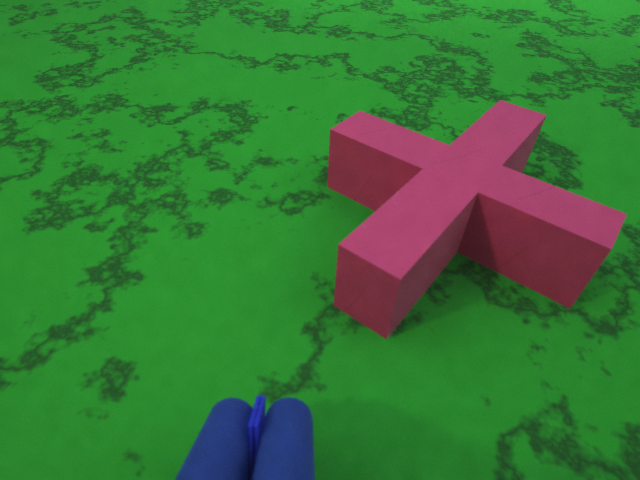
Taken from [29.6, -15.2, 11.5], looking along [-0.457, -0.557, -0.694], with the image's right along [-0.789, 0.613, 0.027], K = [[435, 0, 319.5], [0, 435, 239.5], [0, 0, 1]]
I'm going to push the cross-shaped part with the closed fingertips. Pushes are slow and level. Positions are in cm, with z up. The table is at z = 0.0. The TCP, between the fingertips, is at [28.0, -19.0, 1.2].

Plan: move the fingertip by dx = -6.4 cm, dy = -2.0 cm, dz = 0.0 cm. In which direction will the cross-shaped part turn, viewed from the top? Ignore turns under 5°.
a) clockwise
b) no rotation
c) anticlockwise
b

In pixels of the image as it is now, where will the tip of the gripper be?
[395, 270]

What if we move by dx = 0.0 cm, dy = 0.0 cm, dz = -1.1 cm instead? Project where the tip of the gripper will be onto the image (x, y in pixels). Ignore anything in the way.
[264, 461]
